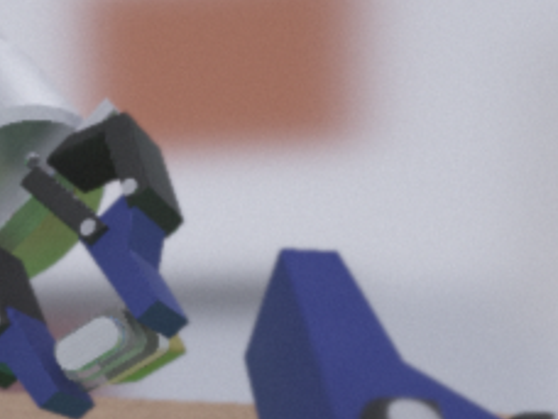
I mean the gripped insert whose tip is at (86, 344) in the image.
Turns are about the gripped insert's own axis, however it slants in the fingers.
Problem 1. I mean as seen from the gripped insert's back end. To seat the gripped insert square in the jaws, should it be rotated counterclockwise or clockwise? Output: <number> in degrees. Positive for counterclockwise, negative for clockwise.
-10.2

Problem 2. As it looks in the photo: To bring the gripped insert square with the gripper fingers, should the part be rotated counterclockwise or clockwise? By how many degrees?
counterclockwise, 10.2°

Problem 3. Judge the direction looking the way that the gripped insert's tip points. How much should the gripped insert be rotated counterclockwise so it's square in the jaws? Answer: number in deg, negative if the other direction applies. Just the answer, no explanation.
-10.2

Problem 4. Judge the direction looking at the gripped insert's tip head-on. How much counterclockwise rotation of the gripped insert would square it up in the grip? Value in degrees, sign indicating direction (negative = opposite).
10.2
